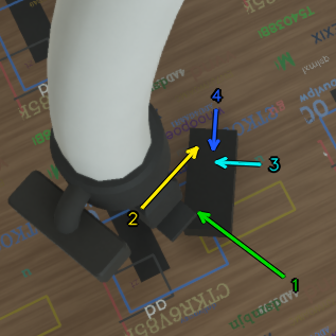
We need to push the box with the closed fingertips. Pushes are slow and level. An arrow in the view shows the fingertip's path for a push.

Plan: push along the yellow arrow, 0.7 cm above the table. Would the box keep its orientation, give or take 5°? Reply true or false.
false
